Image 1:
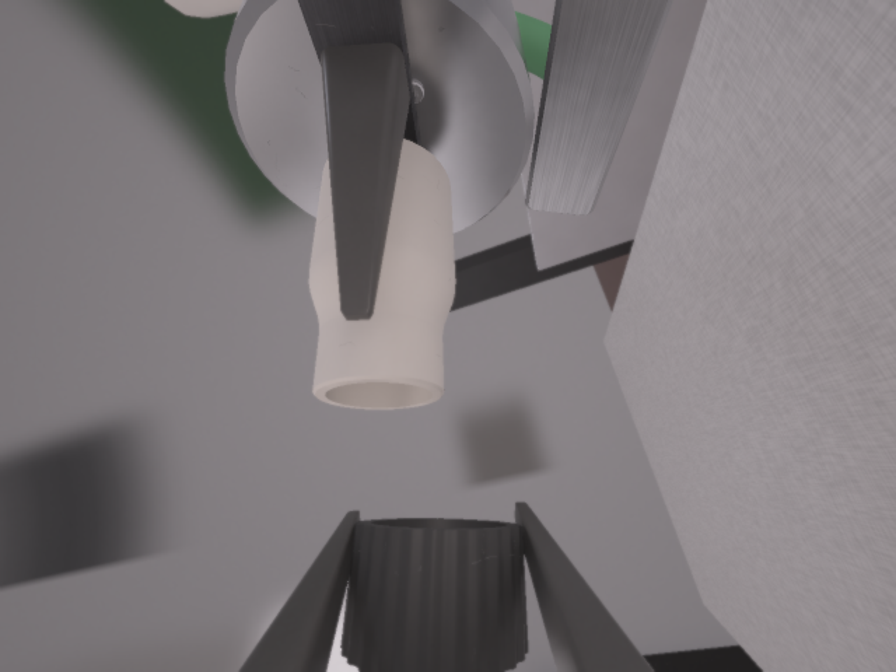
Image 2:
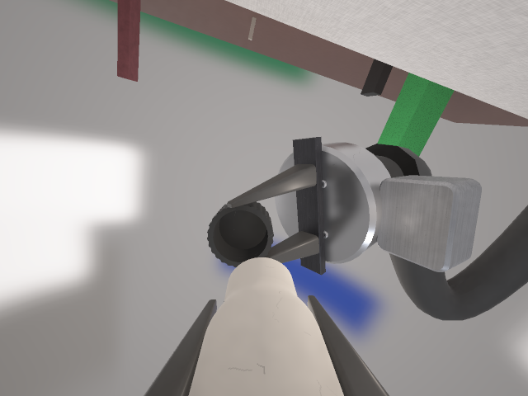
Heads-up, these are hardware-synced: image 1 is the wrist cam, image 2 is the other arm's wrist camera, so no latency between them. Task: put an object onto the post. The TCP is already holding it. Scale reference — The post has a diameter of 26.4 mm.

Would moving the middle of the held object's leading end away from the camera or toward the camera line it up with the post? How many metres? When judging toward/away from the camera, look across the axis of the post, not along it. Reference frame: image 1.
Toward, 0.0072 m
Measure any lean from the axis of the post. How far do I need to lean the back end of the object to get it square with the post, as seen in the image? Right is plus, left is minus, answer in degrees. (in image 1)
4°
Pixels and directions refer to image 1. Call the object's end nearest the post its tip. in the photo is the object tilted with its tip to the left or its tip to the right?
right
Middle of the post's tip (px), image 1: (380, 396)
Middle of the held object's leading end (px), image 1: (439, 522)
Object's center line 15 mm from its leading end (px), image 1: (436, 613)
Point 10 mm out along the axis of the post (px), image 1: (378, 446)
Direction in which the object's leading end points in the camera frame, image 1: [0.02, -0.92, 0.40]
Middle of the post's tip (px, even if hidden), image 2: (260, 286)
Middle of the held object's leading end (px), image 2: (240, 236)
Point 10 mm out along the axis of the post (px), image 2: (259, 271)
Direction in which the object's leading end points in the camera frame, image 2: [0.05, 0.18, -0.98]
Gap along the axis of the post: 0.0245 m
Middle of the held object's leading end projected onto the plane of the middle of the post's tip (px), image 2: (236, 262)
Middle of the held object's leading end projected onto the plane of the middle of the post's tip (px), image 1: (437, 403)
